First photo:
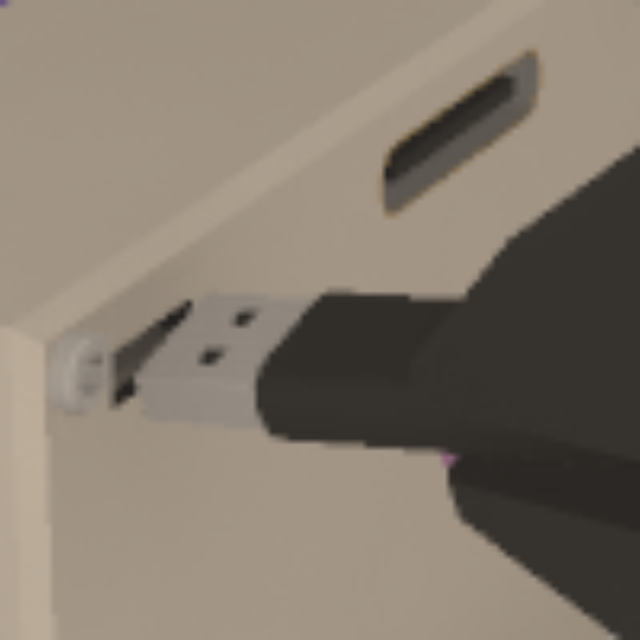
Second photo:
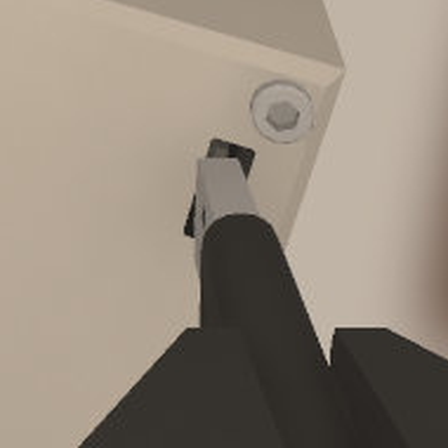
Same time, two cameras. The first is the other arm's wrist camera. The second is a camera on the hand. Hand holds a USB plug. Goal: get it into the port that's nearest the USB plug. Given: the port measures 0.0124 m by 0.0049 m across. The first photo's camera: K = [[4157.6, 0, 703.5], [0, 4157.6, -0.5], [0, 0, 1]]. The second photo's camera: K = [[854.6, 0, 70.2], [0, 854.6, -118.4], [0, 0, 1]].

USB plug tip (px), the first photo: (177,355)
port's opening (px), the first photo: (152,353)
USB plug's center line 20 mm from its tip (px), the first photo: (385,370)
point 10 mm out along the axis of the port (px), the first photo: (259,378)
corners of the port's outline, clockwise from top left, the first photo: (109,355), (192,297), (193,351), (111,411)
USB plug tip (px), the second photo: (215,208)
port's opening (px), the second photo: (218,193)
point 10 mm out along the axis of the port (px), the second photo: (217,247)
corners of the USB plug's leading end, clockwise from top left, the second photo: (196,157), (238,157), (234,258), (193,258)
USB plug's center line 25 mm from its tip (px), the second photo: (268,385)
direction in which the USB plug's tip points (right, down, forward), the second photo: [0.00, -0.19, 0.98]
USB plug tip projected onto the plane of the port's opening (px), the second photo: (216,198)
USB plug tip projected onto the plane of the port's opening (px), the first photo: (157,351)

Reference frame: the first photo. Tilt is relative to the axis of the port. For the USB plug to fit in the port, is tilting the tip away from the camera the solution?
No

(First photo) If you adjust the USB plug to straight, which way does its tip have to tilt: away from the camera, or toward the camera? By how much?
Toward the camera, 7 degrees

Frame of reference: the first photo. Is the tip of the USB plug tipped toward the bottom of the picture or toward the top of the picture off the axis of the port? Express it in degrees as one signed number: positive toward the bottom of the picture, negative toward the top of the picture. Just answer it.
8

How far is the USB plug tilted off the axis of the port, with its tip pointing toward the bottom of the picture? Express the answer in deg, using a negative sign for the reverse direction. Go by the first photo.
8

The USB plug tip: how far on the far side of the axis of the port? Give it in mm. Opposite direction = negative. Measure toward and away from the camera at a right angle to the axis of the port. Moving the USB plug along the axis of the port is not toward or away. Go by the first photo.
1

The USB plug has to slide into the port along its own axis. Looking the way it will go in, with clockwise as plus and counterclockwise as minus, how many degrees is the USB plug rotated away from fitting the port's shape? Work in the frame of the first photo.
-14°

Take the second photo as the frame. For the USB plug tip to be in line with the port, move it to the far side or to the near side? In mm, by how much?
near side, 1 mm

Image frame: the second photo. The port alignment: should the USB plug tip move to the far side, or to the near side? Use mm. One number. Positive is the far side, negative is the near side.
-1
